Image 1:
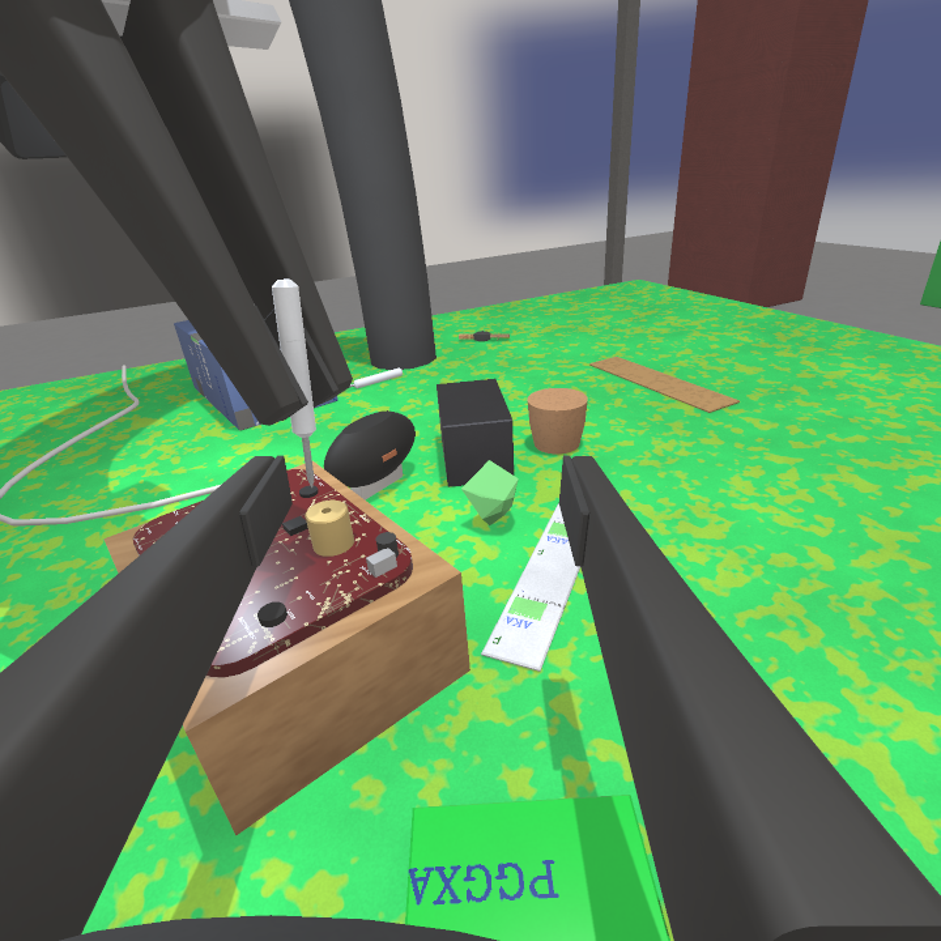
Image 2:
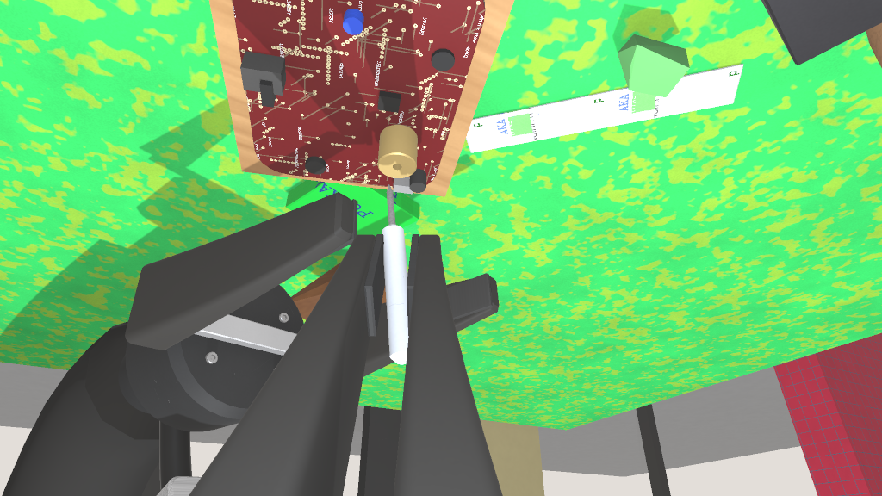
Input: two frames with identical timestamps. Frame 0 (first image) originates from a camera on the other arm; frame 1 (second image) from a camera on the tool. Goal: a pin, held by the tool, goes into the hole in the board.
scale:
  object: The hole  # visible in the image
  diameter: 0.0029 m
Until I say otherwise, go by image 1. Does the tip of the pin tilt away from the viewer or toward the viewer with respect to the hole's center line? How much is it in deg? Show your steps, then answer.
If it were straight, the pin would be seen about 61° from end-on
It's seen about 66° from end-on
Its rear end leans 66 - 61 = 5° away from the viewer, so its tip points toward the viewer
So: 5° toward
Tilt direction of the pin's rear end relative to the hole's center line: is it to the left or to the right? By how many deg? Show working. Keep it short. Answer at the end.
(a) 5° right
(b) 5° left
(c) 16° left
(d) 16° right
Tip at (312, 487)
50 mm back along its center line: (288, 308)
If it were straight, that would be at (270, 312)
The difference has a component of 18.0 px to the right
At about 4.19 px/mm, that's 18.0 / 4.19 = 4.3 mm
Its rear end leans asin(4.3 / 50) = 5° that way, so its tip points to the left
So: a
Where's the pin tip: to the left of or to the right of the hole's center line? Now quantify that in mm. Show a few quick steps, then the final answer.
Tip at (312, 487), hole at (326, 510)
Gap along the axis ≈ 8.4 mm
Pushed straight in, it lands at (317, 512)
Its miss has a component of 8.8 px to the left
Scale that way ≈ 3.51 px/mm
Offset = 8.8 / 3.51 = 2.5 mm
So: 2.5 mm left
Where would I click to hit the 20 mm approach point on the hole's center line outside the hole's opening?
(312, 450)
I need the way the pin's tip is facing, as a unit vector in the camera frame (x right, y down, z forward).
[0.01, 0.92, 0.40]
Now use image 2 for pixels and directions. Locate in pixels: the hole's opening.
(397, 166)
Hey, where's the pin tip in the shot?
(389, 184)
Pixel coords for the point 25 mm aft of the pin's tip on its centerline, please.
(394, 253)
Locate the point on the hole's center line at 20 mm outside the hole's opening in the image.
(394, 218)
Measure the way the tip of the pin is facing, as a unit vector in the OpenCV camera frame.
[-0.11, -0.84, 0.53]
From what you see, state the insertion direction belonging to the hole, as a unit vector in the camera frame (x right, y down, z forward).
[0.00, -0.85, 0.52]
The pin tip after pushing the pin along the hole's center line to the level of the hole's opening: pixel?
(390, 163)
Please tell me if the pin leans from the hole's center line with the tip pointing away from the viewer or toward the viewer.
away
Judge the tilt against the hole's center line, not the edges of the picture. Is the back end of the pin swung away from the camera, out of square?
No
